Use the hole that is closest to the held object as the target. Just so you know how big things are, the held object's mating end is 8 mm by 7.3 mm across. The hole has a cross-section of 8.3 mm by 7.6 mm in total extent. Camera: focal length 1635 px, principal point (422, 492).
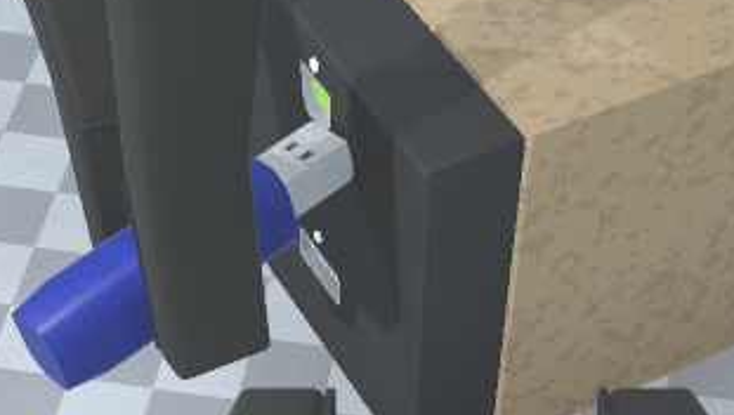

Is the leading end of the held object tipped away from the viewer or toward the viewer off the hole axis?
away
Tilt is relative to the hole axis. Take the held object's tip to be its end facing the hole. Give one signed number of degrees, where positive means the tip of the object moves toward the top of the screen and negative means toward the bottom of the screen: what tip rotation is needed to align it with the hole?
-13
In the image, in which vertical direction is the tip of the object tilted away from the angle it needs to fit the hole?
Up
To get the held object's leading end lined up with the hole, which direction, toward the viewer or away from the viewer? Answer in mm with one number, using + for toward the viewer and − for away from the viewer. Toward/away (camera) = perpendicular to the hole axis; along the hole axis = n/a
-7
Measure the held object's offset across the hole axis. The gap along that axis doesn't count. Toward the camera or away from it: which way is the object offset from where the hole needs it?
Toward
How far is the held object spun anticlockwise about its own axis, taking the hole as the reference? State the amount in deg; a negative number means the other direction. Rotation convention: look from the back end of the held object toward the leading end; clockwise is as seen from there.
11
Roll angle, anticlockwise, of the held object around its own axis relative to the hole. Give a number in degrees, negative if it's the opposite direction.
11
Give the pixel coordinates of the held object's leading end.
(335, 150)
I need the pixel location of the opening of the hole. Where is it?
(316, 101)
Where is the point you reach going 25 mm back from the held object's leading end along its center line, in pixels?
(197, 245)
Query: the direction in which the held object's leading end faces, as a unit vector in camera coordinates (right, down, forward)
[0.74, -0.59, 0.34]
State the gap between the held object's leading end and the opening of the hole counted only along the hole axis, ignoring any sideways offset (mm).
2
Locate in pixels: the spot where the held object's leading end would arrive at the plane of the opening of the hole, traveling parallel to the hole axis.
(349, 145)
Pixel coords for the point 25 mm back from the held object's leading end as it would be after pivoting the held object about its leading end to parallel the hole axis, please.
(173, 208)
